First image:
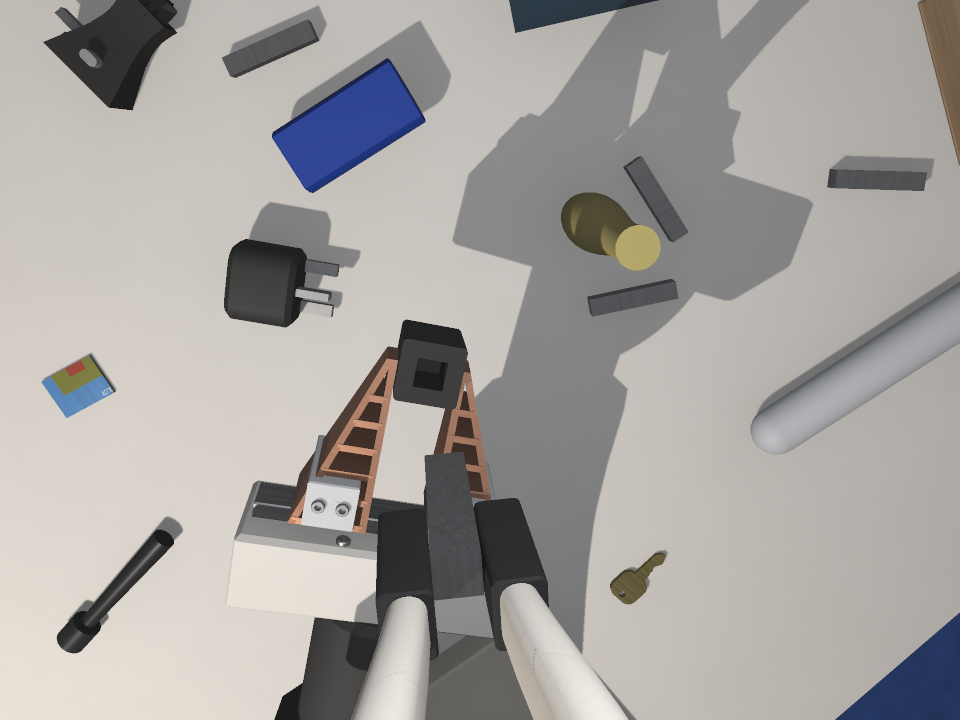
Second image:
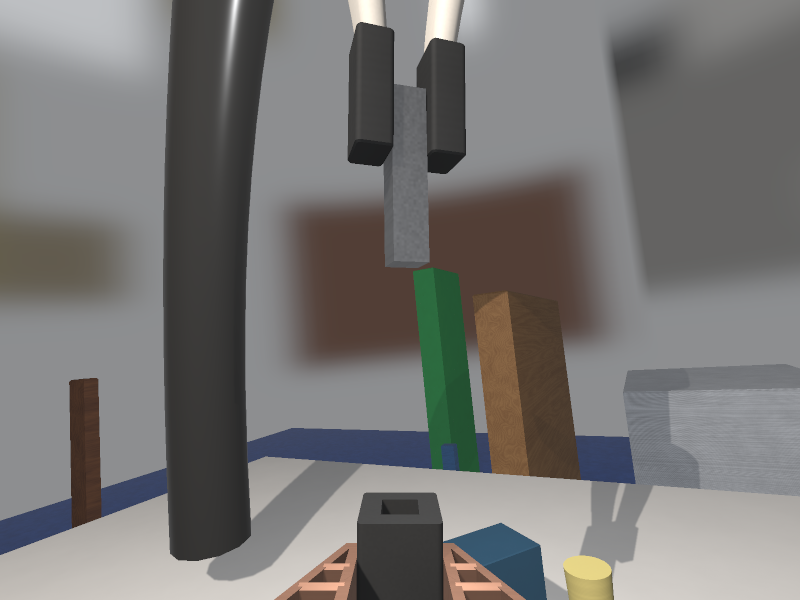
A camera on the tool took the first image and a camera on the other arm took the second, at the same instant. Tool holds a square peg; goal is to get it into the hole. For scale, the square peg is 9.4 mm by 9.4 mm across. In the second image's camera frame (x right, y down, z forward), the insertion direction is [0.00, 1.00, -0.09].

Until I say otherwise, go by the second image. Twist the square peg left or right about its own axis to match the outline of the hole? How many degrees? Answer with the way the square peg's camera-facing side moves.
left, 16°
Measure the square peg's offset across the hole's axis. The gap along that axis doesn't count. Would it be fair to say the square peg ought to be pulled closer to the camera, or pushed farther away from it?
pushed
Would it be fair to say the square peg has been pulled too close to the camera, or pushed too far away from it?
pulled
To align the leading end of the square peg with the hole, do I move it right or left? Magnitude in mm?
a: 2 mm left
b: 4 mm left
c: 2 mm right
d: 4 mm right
a
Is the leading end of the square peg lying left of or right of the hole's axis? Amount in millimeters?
right, 2 mm
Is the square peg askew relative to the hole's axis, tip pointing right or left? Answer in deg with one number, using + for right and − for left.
1
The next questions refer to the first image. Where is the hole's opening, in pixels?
[430, 374]
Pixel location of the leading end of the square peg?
[445, 471]
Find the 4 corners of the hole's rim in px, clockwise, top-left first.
[418, 357], [448, 363], [442, 391], [412, 386]
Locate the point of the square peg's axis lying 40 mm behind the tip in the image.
[455, 557]
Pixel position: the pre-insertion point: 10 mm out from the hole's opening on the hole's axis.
[431, 384]
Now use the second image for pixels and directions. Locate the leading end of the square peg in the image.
[406, 264]
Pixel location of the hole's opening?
[400, 506]
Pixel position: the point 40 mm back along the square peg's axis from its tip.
[404, 118]
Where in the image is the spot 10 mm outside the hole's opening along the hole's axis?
[400, 467]
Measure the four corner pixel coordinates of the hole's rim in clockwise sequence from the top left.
[382, 499], [417, 499], [419, 514], [380, 514]
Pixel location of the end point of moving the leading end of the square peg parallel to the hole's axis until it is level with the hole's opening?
[406, 514]
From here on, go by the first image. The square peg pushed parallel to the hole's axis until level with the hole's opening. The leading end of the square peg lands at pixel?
[432, 389]
